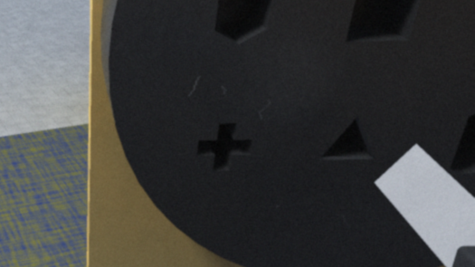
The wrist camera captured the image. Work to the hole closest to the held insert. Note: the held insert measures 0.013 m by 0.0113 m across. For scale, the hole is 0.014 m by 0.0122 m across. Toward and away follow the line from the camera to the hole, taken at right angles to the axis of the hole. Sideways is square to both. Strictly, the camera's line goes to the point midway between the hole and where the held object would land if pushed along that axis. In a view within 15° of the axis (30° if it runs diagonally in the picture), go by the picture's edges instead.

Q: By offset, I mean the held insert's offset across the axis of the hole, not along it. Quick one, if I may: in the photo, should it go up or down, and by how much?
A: Down, 4.5 mm
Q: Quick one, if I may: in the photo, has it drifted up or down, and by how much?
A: Up, 4.5 mm
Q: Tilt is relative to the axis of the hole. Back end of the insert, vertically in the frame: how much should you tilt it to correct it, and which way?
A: 4°, up
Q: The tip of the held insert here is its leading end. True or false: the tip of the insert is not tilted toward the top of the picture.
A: False
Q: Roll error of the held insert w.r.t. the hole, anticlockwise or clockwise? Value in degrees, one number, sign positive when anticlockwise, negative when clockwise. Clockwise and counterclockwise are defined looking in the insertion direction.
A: 0
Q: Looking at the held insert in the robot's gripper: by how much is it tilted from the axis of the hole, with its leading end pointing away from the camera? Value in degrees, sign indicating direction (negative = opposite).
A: -4
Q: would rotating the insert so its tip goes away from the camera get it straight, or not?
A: yes
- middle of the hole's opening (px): (350, 145)
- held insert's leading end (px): (405, 169)
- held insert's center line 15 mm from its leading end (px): (440, 205)
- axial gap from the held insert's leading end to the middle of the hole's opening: 26.2 mm
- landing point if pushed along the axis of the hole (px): (355, 127)
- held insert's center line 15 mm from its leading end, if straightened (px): (442, 199)
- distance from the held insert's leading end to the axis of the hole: 5.7 mm
